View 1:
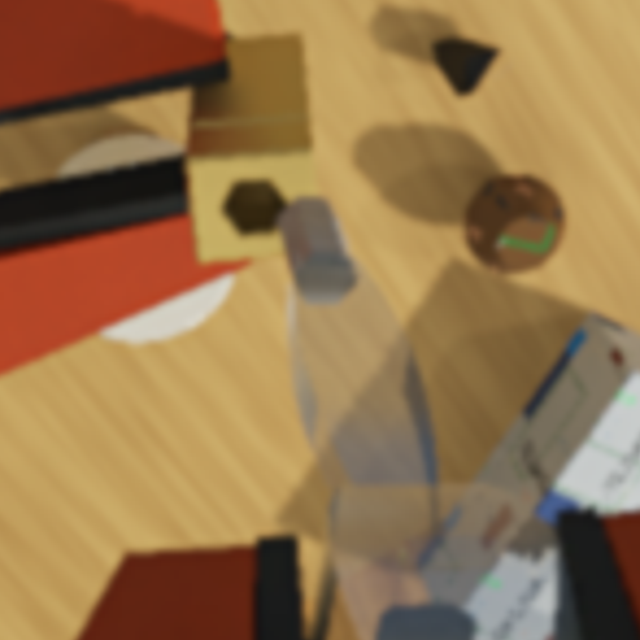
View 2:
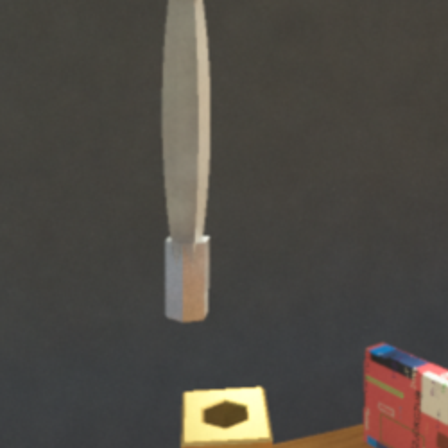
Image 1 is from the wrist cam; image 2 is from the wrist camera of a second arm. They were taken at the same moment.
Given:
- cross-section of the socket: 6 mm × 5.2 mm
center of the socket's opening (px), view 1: (253, 208)
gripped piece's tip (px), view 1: (307, 220)
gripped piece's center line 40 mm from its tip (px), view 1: (407, 551)
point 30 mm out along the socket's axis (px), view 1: (254, 391)
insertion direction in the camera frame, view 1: [0.00, -0.31, 0.95]
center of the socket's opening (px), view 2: (224, 413)
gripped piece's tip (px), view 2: (187, 314)
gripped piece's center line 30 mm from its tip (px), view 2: (186, 49)
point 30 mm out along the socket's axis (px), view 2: (210, 159)
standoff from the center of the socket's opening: 10.9 mm
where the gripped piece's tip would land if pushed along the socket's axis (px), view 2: (193, 394)
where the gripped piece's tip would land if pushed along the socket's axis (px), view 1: (303, 164)
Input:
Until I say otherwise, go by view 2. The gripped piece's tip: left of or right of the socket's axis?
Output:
left
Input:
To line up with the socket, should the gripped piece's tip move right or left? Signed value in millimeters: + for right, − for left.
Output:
3.7
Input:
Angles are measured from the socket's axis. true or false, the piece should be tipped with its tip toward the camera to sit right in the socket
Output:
false
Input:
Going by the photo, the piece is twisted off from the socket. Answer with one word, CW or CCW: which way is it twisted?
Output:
CW
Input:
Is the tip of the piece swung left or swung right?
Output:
It's swung left.
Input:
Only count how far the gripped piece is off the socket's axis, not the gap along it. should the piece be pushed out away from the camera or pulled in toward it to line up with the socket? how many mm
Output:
pulled in toward the camera, 4.6 mm
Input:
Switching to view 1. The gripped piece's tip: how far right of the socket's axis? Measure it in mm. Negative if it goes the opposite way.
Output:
4.4
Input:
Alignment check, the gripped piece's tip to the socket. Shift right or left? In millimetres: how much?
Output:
left, 4.4 mm
